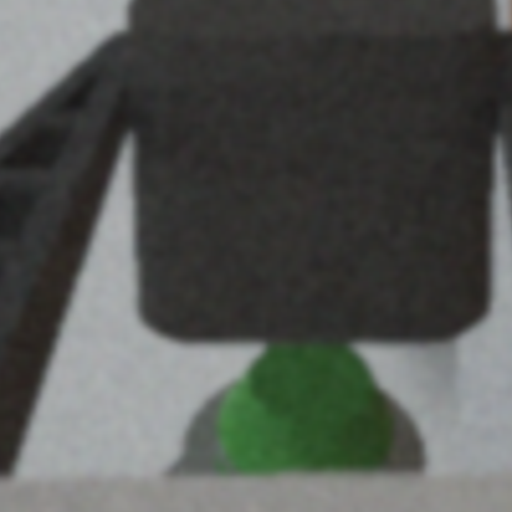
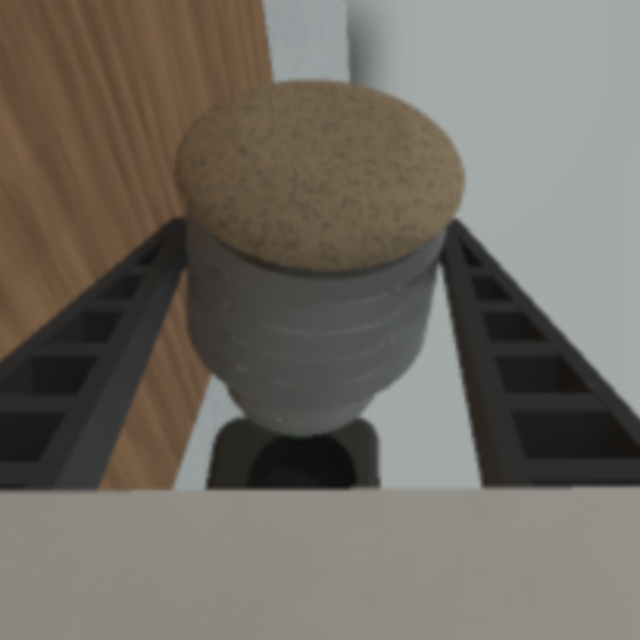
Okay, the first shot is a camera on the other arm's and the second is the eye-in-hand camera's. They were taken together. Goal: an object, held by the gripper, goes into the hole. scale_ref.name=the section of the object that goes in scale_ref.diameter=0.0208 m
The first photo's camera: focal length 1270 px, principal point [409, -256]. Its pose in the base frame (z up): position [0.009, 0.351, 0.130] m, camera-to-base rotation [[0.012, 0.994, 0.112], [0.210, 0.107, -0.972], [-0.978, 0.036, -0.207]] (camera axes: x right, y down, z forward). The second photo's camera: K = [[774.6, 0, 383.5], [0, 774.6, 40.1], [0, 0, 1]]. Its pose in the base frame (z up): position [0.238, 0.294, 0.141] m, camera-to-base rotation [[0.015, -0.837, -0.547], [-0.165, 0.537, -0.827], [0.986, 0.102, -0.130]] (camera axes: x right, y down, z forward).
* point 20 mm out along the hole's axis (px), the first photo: [308, 383]
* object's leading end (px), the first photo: [311, 378]
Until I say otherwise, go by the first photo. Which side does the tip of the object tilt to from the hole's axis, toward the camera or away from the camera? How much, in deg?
toward, 2°
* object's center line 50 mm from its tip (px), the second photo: [320, 191]
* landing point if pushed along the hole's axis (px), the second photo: [301, 469]
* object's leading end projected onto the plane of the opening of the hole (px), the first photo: [309, 214]
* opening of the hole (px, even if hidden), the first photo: [306, 225]
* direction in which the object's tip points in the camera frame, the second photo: [-0.12, 0.89, 0.44]
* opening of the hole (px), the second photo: [302, 480]
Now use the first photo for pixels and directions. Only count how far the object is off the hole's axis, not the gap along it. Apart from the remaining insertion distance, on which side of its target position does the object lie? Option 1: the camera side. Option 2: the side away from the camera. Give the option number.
2
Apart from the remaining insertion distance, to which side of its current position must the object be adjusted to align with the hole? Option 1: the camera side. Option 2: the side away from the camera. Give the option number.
1
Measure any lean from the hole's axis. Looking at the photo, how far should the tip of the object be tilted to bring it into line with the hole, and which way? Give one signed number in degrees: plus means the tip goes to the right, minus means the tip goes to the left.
-5°
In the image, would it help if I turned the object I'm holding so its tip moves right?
No
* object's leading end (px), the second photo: [299, 401]
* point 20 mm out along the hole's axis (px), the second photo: [299, 415]
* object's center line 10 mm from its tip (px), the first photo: [304, 450]
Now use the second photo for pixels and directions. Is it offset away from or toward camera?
Away
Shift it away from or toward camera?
Toward
